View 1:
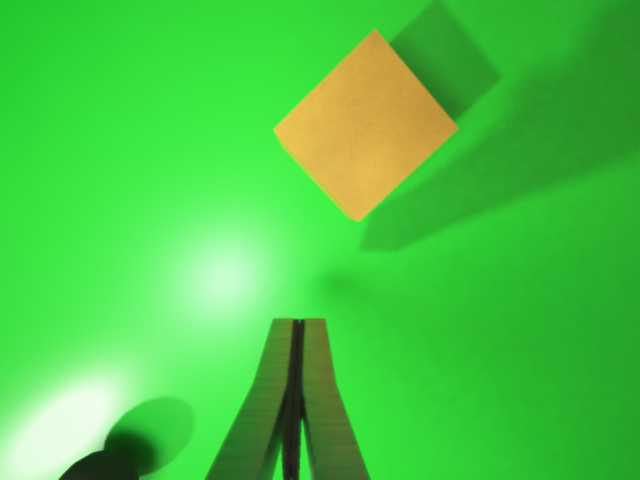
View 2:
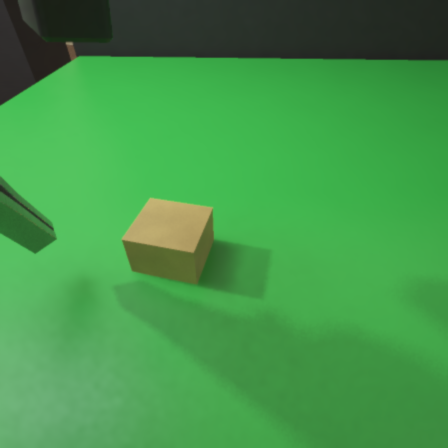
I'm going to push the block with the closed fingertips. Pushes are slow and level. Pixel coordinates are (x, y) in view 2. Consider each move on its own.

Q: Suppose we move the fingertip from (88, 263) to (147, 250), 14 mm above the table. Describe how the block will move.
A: It slides, and turns counterclockwise by about 10° (seen from above).

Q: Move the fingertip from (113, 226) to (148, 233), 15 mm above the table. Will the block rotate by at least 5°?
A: No.

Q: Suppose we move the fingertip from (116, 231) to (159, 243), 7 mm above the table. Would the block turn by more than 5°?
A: No.
